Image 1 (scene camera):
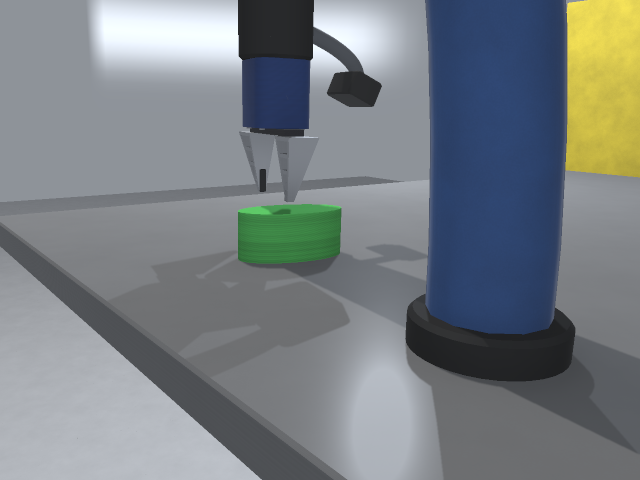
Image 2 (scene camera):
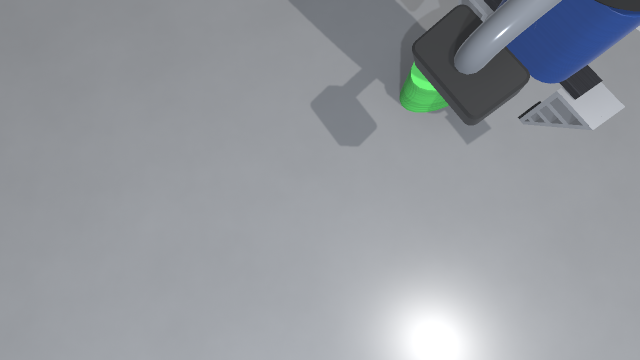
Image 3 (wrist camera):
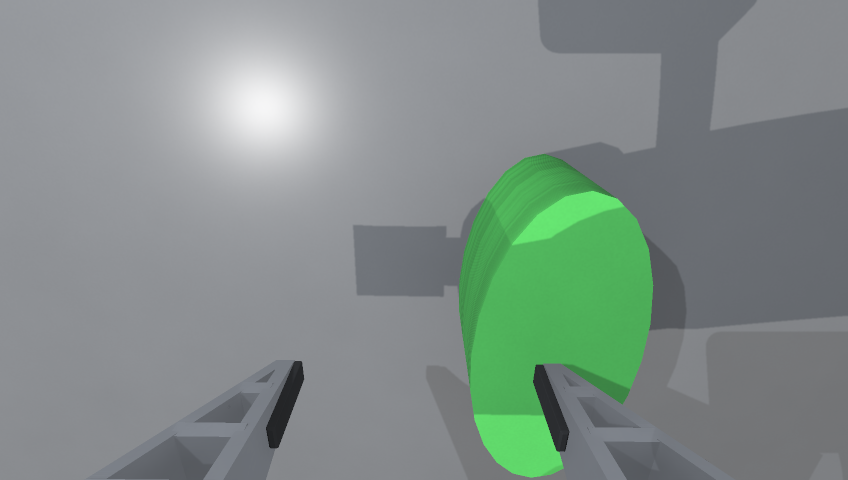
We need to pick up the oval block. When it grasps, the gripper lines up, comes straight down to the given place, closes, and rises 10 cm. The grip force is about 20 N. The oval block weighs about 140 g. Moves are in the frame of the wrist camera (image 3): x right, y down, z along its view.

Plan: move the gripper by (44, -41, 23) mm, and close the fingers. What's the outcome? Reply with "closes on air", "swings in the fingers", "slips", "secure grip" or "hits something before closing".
secure grip
